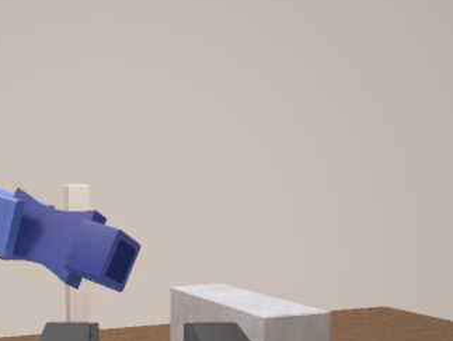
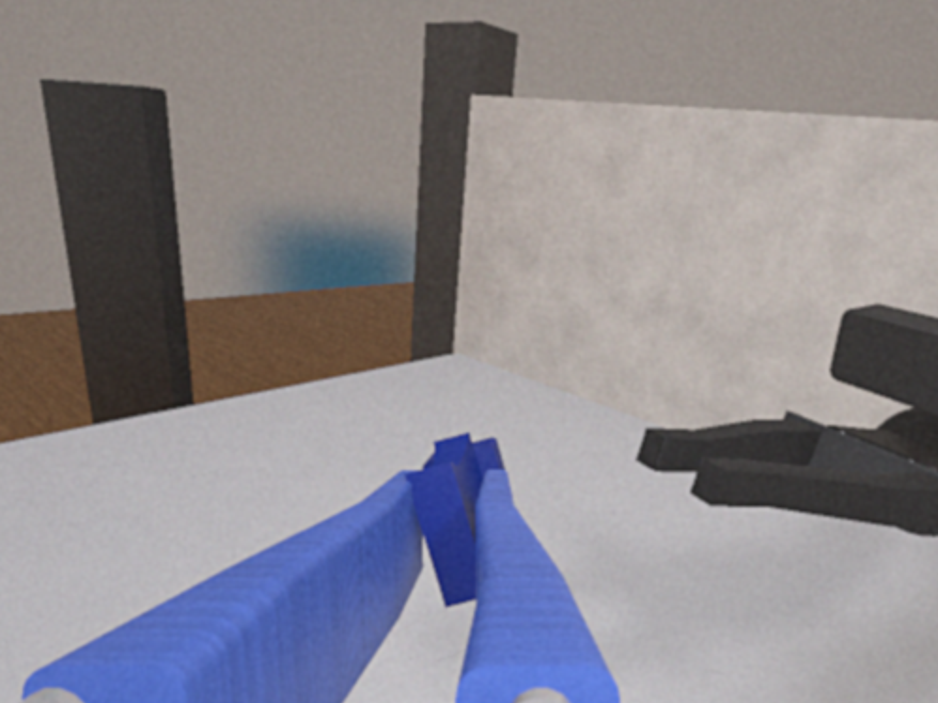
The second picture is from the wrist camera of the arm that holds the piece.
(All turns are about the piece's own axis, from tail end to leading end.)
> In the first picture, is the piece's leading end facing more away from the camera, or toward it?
Toward
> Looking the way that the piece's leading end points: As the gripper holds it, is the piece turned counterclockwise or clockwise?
Counterclockwise
